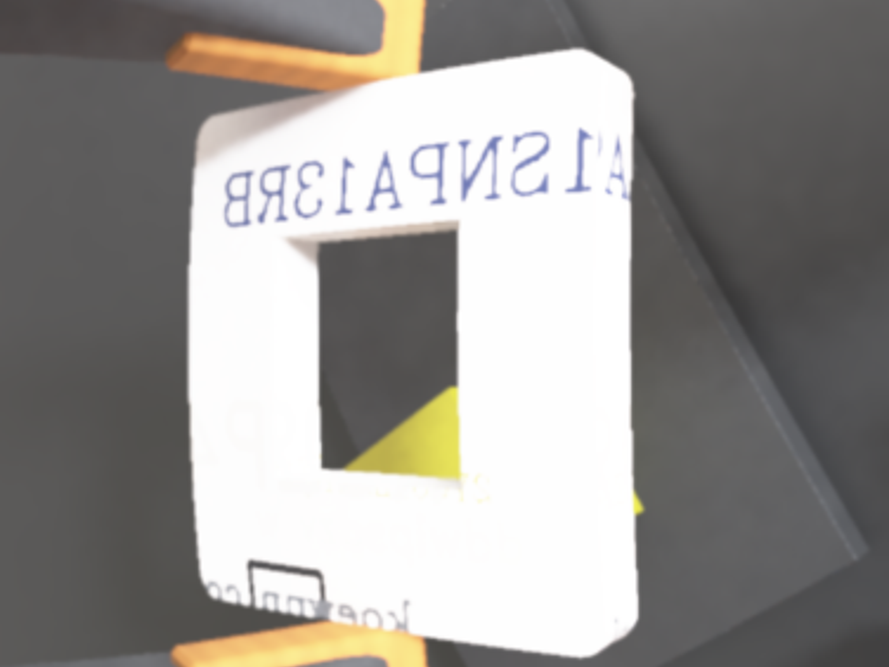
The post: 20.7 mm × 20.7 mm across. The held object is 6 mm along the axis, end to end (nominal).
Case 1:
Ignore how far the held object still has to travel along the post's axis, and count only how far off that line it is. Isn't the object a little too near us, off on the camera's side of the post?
Yes
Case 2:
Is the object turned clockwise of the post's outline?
Yes.
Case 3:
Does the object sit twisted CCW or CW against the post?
It sits twisted 30° CW.
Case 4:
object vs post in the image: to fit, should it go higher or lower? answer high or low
low
